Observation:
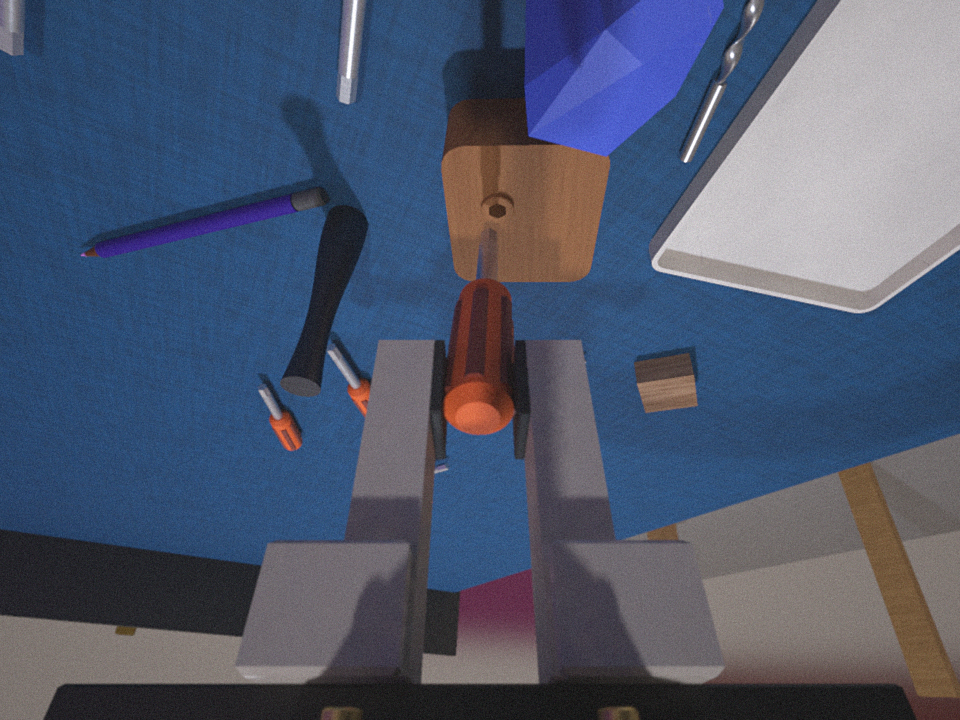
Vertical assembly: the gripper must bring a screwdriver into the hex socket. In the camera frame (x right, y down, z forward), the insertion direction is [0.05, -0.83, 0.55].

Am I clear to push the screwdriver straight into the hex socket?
Not yet. Swing the screwdriver's rear end 19 degrees farther from the camera, pivoting on its tip. Turn it 2 degrees counterclockwise, as seen from its rear end. Shift the screwdriver 2.6 mm right and 2.2 mm closer to the camera. Then push it straight in.
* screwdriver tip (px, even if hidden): (489, 235)
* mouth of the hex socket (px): (497, 211)
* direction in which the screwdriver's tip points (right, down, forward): [0.04, -0.60, 0.80]
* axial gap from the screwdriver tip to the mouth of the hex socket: 11.4 mm
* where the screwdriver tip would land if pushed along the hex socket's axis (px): (490, 215)
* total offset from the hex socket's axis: 3.4 mm
